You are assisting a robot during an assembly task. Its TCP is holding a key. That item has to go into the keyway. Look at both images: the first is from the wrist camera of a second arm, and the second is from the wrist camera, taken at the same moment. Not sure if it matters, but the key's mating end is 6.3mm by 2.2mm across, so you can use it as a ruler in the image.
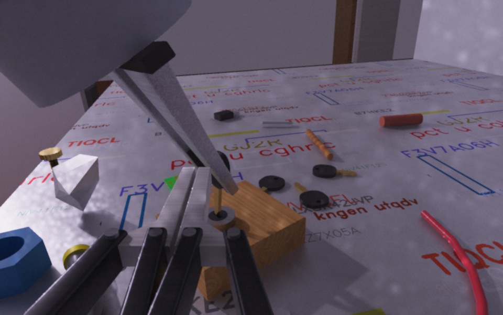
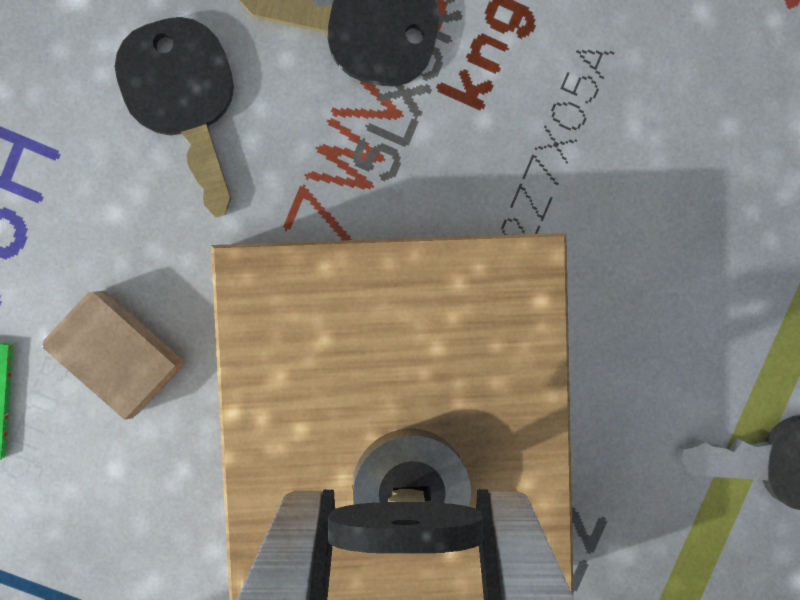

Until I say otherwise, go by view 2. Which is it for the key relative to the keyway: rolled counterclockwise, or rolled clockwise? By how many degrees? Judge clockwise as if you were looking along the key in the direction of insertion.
2 deg clockwise
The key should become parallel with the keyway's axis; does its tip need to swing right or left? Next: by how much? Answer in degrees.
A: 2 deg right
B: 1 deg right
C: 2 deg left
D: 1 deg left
C
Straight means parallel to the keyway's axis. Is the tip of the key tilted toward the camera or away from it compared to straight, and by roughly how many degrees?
Away from the camera, 10°
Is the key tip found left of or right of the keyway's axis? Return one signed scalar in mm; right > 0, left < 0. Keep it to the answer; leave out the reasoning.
-1
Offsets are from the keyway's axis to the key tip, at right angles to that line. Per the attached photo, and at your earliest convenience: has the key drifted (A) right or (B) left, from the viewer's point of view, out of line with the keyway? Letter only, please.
B
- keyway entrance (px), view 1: (218, 215)
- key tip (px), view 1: (217, 213)
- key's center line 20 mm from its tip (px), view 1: (218, 184)
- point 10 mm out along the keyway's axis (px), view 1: (216, 201)
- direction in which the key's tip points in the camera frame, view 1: [-0.06, 0.96, 0.28]
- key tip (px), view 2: (405, 495)
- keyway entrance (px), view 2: (412, 494)
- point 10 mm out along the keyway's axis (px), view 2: (416, 512)
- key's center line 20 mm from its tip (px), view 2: (405, 514)
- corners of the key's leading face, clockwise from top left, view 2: (400, 488), (410, 488), (410, 501), (400, 501)
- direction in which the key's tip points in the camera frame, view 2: [0.00, 0.09, 1.00]
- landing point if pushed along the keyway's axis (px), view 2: (405, 494)
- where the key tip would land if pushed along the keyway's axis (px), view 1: (217, 214)
